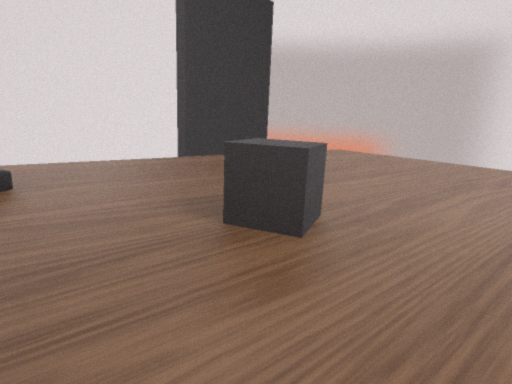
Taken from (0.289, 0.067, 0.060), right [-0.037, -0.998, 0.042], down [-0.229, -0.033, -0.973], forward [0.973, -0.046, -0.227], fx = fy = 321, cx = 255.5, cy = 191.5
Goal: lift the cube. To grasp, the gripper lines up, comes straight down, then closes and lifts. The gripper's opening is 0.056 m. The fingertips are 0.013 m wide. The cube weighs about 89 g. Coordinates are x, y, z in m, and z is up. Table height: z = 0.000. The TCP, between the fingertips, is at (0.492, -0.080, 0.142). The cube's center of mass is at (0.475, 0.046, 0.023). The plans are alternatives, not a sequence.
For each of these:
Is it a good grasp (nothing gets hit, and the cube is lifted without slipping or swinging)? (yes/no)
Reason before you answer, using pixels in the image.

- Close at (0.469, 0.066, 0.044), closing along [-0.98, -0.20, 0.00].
Open fingertips: (234, 141) and (255, 151)
Their height above the table: 0.044 m
Way in: clear.
The fingers overlap it by 0.002 m from their tips.
They meet a corner or a slope.
That's too steep for friction to hold.
Answer: no

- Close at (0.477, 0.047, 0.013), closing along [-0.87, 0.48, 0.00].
Open fingertips: (253, 207) and (290, 189)
Their height above the table: 0.013 m
Way in: clear.
The fingers overlap it by 0.033 m from their tips.
Width at the pads: 0.046 m
Once gripped, the pads press on it head-on.
Weight: about 89 g
Center of mass: (277, 181), 0.002 m horizontally from the middle of where it's gripped
The pads can hold that.
Answer: yes

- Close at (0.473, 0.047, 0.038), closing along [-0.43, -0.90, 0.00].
Open fingertips: (233, 153) and (325, 162)
Their height above the table: 0.038 m
Way in: clear.
The fingers overlap it by 0.009 m from their tips.
Width at the pads: 0.046 m
Once gripped, the pads press on it head-on.
Weight: about 89 g
Center of mass: (277, 181), 0.002 m horizontally from the middle of where it's gripped
The pads can hold that.
Answer: yes

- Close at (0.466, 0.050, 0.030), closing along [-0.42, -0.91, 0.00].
Open fingertips: (227, 168) and (322, 179)
Their height above the table: 0.030 m
Way in: clear.
The fingers overlap it by 0.017 m from their tips.
Width at the pads: 0.046 m
Once gripped, the pads press on it head-on.
Weight: about 89 g
Center of mass: (277, 181), 0.011 m horizontally from the middle of where it's gripped
The pads can hold that.
Answer: yes

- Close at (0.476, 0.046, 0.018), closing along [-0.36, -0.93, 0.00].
Open fingertips: (232, 184) and (322, 194)
Their height above the table: 0.018 m
Way in: clear.
The fingers overlap it by 0.028 m from their tips.
Width at the pads: 0.046 m
Once gripped, the pads press on it head-on.
Weight: about 89 g
Center of mass: (277, 181), 0.001 m horizontally from the middle of where it's gripped
The pads can hold that.
Answer: yes

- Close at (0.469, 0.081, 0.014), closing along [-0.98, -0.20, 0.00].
Open fingertips: (211, 186) and (223, 210)
Their height above the table: 0.014 m
Way in: clear.
The fingers overlap it by 0.032 m from their tips.
They meet a corner or a slope.
That's too steep for friction to hold.
Answer: no

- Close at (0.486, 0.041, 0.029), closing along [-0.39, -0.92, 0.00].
Open fingertips: (241, 165) and (329, 174)
Their height above the table: 0.029 m
Way in: clear.
The fingers overlap it by 0.018 m from their tips.
Width at the pads: 0.046 m
Once gripped, the pads press on it head-on.
Weight: about 89 g
Center of mass: (277, 181), 0.011 m horizontally from the middle of where it's gripped
The pads can hold that.
Answer: yes

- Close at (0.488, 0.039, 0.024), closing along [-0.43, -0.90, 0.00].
Open fingertips: (244, 171) and (329, 181)
Their height above the table: 0.024 m
Way in: clear.
The fingers overlap it by 0.022 m from their tips.
Width at the pads: 0.046 m
Once gripped, the pads press on it head-on.
Weight: about 89 g
Center of mass: (277, 181), 0.014 m horizontally from the middle of where it's gripped
The pads can hold that.
Answer: yes
